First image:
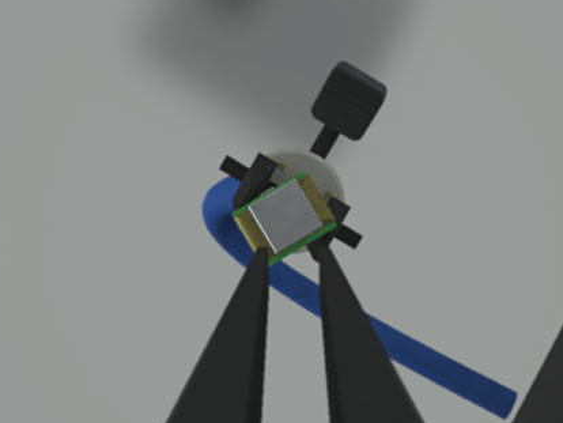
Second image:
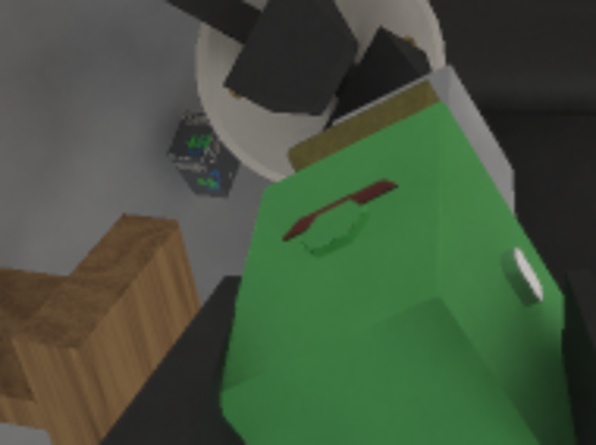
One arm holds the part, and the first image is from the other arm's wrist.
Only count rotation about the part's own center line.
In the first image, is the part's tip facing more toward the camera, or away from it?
toward

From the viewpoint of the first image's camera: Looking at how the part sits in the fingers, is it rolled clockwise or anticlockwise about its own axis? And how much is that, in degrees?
29° clockwise
